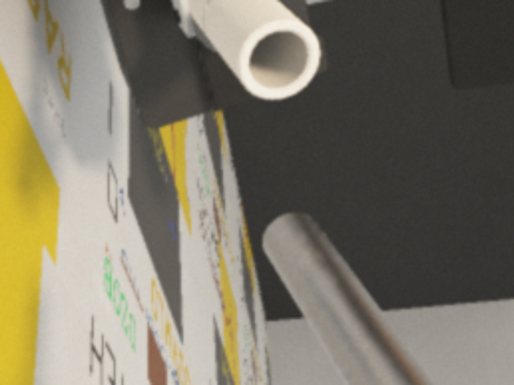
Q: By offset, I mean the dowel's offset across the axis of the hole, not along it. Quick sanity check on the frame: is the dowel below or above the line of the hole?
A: Below

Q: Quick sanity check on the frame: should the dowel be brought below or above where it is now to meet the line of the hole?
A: Above

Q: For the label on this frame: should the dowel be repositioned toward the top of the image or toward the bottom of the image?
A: Top

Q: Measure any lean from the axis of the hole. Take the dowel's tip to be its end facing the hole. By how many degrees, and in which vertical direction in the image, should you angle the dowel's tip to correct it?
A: 2° down

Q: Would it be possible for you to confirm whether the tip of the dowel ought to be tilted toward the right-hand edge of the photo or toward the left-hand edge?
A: It ought to be tilted toward the right-hand edge.

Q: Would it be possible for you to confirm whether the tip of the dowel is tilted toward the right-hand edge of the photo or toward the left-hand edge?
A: It is tilted toward the left-hand edge.

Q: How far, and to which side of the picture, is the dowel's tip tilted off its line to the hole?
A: 3° to the left
